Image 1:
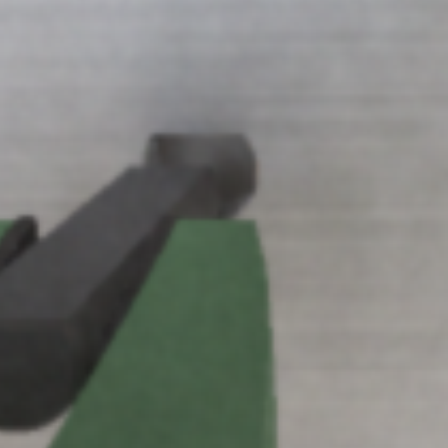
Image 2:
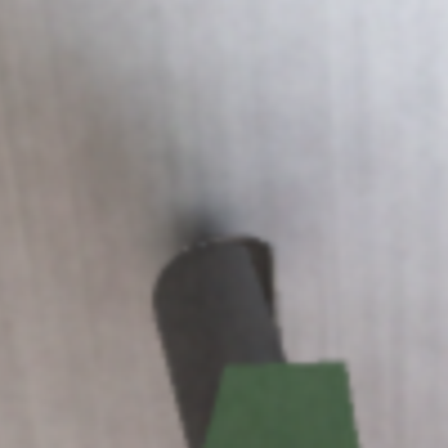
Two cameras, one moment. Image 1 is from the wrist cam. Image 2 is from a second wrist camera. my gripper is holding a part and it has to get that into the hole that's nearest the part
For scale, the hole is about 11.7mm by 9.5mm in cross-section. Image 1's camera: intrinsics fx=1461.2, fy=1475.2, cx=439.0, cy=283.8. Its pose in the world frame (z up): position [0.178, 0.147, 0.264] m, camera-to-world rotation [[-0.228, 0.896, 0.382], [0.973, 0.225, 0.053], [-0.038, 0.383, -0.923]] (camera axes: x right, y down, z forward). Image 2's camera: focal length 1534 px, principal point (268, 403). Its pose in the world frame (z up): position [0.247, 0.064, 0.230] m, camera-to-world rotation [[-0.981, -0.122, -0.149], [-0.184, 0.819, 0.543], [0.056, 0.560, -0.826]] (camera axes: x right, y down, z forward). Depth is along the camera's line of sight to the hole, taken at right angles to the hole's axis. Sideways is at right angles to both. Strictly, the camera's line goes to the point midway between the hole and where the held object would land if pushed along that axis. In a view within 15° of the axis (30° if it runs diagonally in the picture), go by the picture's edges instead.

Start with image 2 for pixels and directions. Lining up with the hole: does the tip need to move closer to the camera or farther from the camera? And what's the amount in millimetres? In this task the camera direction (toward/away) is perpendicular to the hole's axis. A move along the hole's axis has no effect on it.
Farther, 2.4 mm

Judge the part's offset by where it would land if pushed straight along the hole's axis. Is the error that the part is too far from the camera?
No

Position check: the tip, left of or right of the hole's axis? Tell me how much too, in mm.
Left, 1.5 mm

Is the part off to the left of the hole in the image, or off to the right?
It's off to the left.
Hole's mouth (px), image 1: (200, 170)
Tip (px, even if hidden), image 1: (172, 193)
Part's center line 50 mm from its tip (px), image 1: (33, 335)
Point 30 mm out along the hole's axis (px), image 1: (135, 279)
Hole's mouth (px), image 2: (231, 299)
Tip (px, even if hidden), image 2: (213, 293)
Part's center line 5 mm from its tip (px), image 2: (223, 325)
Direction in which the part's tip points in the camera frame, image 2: [-0.19, -0.56, 0.81]
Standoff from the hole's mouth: 3.1 mm
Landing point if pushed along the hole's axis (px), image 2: (212, 275)
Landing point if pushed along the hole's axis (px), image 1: (178, 183)

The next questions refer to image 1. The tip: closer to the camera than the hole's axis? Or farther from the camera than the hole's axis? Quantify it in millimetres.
Farther, 2.6 mm

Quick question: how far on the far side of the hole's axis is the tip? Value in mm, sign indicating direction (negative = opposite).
2.6
